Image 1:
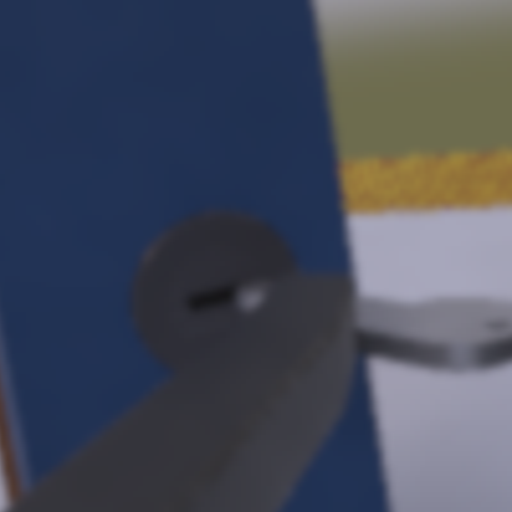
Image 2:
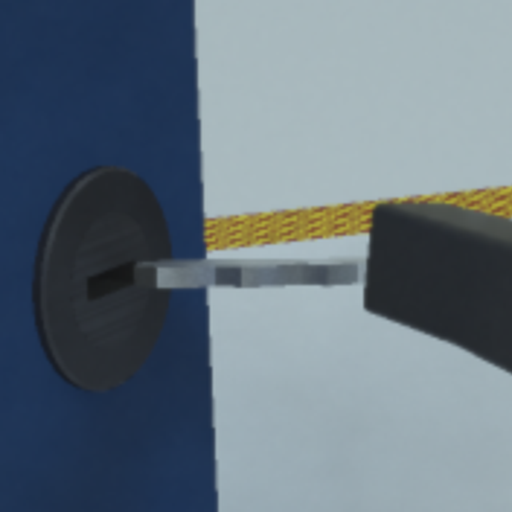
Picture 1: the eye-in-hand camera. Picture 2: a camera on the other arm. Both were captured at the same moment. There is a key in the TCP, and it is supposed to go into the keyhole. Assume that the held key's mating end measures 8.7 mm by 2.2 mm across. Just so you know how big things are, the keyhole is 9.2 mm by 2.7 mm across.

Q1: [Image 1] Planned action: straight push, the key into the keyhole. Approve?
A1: Not yet. Tilt the key's tail end 24° left and 3° toward the bottom of the picture, pivoting on its tip. Twist it 8° counterclockwise, as seen from its tail end. Move the key 3.6 mm left. Then slide it straight in.
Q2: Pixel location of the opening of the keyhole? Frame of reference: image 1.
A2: [219, 296]
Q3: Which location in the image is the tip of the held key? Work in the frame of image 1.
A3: [245, 292]
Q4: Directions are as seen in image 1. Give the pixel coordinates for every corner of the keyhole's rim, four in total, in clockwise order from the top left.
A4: [186, 295], [249, 280], [252, 297], [189, 313]
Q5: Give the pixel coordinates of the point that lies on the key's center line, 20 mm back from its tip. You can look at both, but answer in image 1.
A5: [341, 309]
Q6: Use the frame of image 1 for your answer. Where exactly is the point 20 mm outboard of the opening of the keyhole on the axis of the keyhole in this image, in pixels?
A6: [256, 334]
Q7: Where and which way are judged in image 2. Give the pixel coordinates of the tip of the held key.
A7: [136, 274]
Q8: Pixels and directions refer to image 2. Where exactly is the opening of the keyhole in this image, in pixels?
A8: [111, 280]
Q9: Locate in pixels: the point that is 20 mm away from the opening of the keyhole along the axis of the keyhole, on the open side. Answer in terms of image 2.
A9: [268, 298]
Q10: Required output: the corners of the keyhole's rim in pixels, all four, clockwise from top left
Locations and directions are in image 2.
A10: [86, 278], [135, 259], [136, 283], [87, 302]
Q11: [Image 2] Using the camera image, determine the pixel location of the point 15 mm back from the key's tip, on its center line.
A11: [272, 272]
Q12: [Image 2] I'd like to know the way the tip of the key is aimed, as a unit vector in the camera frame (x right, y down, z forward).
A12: [-0.98, -0.02, 0.17]
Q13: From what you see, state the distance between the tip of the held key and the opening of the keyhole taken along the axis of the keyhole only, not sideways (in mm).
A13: 0.7
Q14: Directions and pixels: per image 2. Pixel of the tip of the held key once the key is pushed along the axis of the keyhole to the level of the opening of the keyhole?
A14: [131, 273]
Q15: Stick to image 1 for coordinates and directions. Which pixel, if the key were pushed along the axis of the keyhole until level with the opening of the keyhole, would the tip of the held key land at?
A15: [244, 291]
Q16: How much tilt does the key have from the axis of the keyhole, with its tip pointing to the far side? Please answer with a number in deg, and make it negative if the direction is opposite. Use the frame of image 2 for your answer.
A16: -23
